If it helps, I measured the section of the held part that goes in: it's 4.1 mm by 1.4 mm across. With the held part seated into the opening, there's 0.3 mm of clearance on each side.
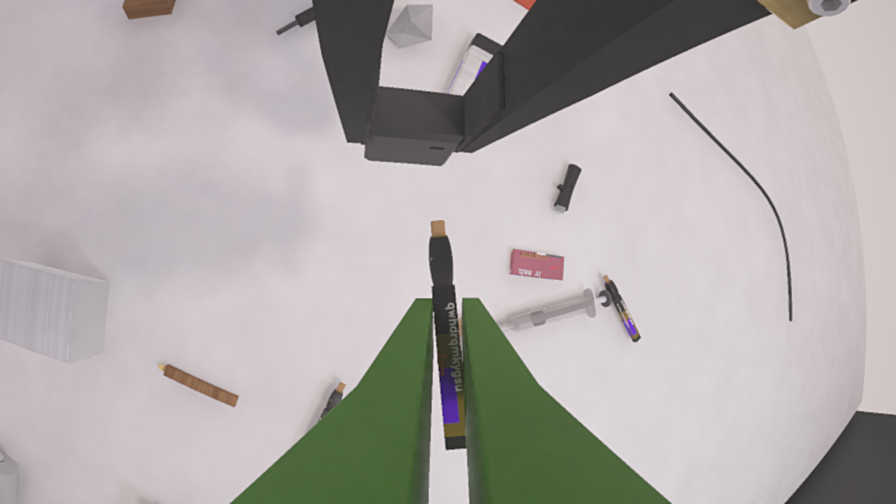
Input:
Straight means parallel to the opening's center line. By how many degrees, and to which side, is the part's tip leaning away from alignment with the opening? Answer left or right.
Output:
4.6 degrees, left

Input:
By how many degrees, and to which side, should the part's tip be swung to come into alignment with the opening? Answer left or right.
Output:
4.6 degrees, right

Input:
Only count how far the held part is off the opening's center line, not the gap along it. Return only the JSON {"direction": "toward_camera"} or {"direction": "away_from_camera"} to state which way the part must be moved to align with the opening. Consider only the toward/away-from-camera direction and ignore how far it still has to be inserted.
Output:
{"direction": "away_from_camera"}

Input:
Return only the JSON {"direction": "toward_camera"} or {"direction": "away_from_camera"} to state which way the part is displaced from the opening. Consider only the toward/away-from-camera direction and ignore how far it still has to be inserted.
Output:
{"direction": "toward_camera"}

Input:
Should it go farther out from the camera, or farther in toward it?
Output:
Farther out from the camera, 1.7 mm.

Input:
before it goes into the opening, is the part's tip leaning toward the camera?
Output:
no
